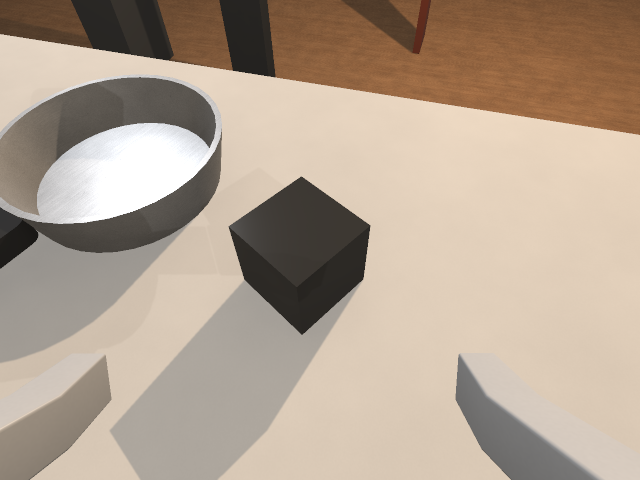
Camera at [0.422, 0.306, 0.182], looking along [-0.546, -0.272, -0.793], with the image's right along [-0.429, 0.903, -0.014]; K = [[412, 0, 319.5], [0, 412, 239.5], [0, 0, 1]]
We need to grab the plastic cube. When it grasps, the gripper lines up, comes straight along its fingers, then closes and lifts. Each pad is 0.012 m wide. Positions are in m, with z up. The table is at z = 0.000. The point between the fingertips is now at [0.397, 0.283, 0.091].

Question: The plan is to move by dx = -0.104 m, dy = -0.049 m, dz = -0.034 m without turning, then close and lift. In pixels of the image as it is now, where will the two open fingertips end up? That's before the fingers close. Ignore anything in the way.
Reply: [218, 154] and [387, 153]

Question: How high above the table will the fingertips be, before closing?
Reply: 0.057 m

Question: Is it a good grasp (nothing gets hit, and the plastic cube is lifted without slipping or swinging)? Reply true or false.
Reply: false
